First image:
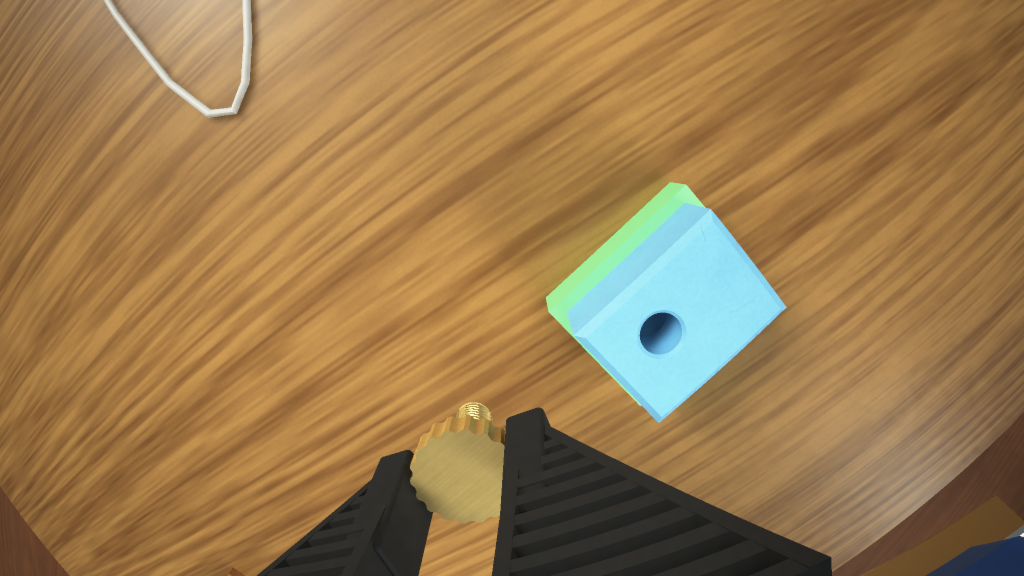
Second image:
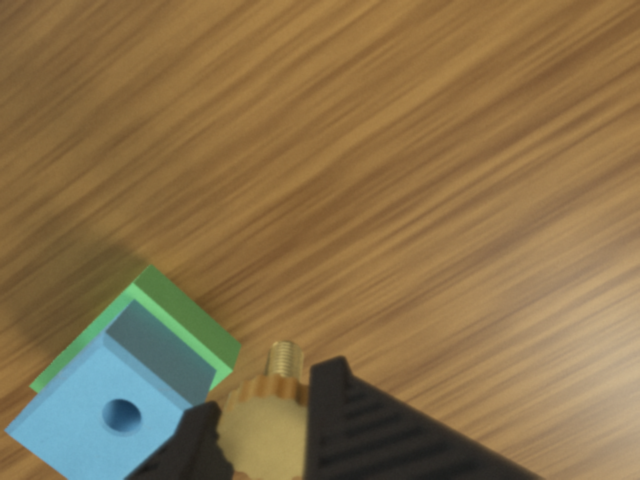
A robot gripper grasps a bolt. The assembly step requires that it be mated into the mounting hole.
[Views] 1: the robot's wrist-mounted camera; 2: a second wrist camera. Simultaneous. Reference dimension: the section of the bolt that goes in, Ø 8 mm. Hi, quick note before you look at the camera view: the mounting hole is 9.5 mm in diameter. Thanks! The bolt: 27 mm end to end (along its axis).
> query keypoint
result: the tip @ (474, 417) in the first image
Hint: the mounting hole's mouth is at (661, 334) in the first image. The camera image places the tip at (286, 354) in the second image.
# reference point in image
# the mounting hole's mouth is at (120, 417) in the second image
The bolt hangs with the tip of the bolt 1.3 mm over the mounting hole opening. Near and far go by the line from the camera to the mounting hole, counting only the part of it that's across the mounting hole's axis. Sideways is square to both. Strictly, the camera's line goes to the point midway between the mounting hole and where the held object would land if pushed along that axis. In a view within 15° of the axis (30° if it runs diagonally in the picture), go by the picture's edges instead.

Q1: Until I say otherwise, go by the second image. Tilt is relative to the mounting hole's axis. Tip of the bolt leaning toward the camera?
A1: Yes
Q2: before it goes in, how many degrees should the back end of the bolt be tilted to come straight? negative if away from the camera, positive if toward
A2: +3°
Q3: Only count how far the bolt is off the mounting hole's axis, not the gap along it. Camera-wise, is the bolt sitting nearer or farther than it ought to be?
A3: nearer
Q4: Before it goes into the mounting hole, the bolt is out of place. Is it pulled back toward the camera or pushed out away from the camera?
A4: Pulled back
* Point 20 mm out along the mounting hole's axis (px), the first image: (689, 369)
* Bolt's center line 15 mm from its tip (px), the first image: (469, 448)
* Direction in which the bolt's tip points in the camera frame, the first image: [-0.01, -0.17, 0.98]
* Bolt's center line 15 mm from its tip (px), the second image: (278, 397)
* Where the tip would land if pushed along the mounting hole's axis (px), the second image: (286, 351)
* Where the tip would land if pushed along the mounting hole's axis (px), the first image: (474, 415)
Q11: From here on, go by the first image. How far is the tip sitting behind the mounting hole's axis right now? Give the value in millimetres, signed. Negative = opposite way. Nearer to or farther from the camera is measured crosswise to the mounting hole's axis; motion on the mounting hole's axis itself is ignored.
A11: +9
